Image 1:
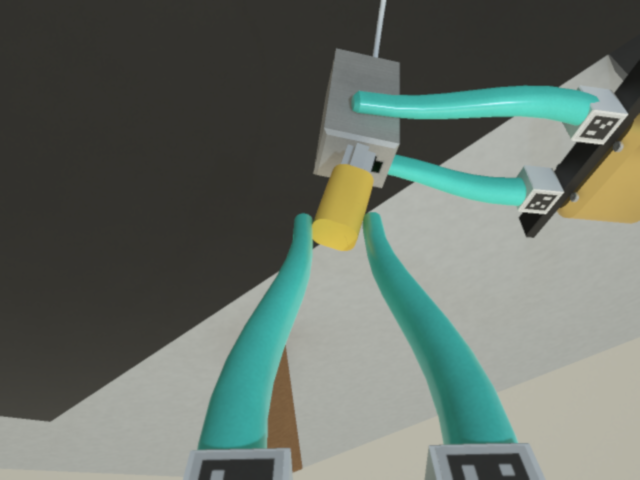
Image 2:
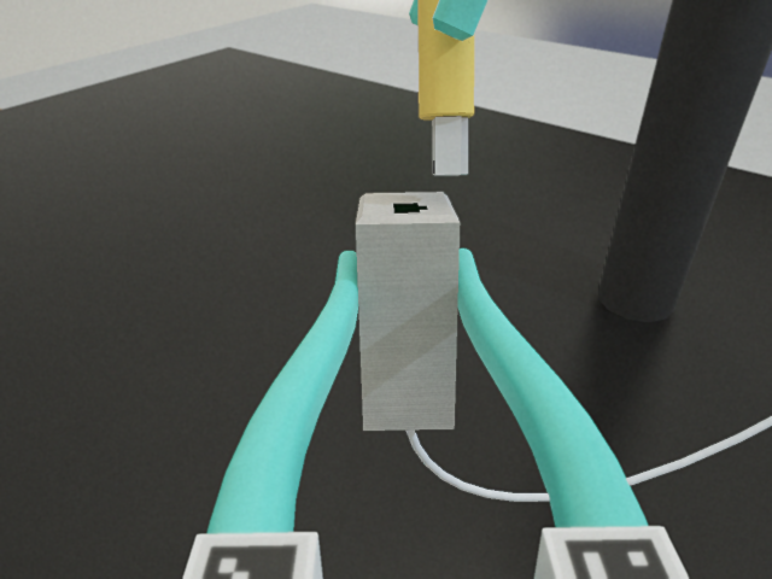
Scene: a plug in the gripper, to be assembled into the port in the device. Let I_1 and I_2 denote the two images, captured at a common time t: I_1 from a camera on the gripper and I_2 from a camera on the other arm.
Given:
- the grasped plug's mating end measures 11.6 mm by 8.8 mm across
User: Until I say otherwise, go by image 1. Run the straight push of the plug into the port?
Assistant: Not yet. Tilt the plug's rear end 9 deg to the right, pivoting on its tip. Move the plug 0.0035 m to the right and 0.0120 m further from the camera. Then push it straight in.
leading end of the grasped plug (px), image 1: [360, 154]
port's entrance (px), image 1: [367, 164]
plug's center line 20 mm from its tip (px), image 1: [349, 188]
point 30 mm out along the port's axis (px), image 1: [364, 216]
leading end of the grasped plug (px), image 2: [446, 175]
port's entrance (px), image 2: [406, 208]
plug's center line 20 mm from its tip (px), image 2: [446, 98]
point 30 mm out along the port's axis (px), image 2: [405, 89]
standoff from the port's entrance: 0.0076 m
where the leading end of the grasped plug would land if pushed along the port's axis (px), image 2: [445, 202]
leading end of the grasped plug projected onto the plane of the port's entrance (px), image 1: [360, 142]

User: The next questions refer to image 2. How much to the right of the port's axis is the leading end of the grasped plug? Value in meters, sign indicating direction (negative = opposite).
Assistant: 0.0107

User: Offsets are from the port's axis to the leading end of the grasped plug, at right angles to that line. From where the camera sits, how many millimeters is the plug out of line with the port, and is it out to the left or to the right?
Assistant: 10.7 mm, to the right
